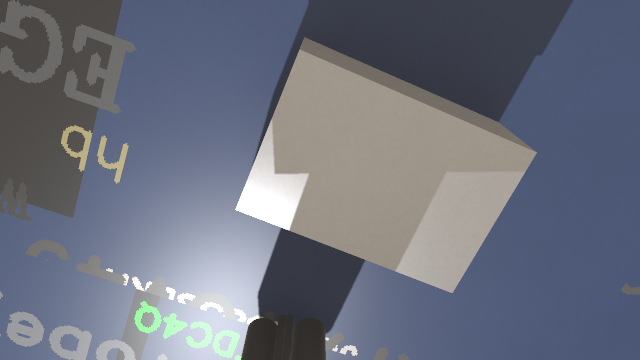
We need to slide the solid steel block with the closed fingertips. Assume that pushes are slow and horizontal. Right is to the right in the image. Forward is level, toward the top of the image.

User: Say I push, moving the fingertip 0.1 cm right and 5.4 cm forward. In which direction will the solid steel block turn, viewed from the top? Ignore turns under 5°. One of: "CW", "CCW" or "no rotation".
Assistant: CW
